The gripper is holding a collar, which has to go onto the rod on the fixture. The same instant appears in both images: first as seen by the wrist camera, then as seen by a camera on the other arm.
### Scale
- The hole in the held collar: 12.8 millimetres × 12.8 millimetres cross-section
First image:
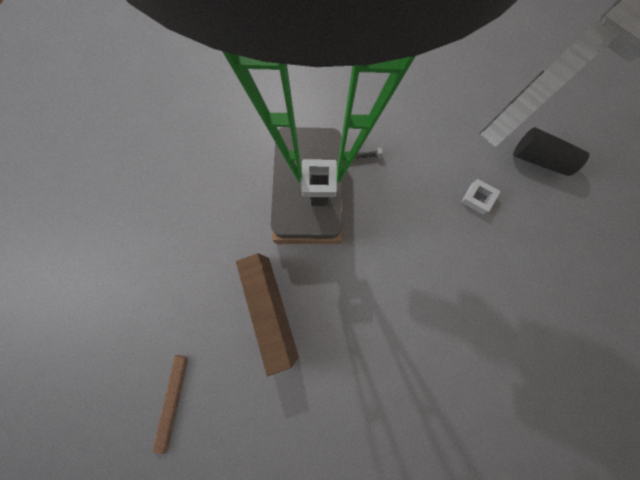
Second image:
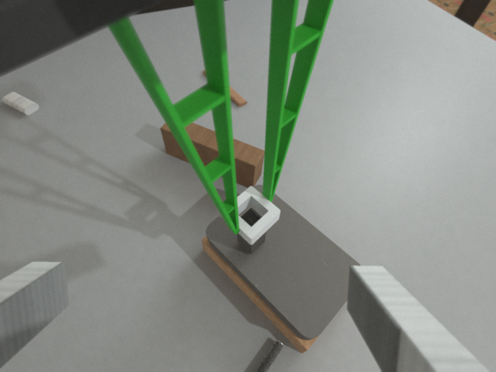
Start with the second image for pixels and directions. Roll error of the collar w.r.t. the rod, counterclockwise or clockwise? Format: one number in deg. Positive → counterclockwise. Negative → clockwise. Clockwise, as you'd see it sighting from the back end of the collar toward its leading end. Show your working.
Across its leading end, its midline runs from (237, 205) to (265, 231)
Matched to the rod, that would run from (237, 205) to (265, 231)
So it's rolled about 0°
=> 0
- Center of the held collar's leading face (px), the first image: (319, 181)
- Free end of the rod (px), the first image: (319, 182)
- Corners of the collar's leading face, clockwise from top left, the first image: (303, 165), (335, 166), (335, 197), (302, 196)
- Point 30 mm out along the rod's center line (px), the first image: (319, 160)
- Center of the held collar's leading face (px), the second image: (251, 218)
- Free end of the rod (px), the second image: (251, 219)
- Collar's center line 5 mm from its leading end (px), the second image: (251, 214)
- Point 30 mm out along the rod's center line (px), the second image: (251, 192)
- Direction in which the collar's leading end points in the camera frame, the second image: [0.00, 0.52, 0.85]
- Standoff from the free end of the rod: 1.6 mm
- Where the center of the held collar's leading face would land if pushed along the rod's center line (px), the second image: (251, 219)
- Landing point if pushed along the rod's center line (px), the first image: (319, 182)
